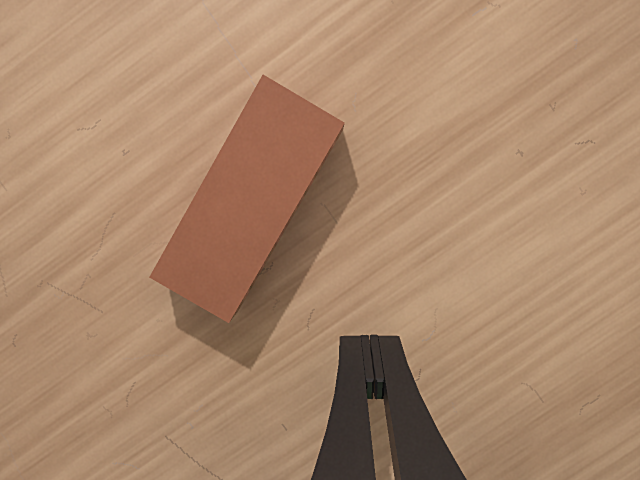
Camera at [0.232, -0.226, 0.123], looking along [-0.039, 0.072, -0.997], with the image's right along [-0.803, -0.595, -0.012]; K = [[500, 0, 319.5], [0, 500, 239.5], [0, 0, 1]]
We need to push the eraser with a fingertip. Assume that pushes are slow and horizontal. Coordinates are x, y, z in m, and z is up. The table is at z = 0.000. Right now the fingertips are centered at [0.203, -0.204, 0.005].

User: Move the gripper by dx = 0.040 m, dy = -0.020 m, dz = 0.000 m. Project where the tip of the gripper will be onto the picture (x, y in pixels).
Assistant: [284, 177]

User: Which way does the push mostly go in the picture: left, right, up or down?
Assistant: up

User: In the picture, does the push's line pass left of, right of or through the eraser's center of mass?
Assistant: Right of it

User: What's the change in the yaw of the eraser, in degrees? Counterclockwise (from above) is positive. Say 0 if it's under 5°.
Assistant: 24
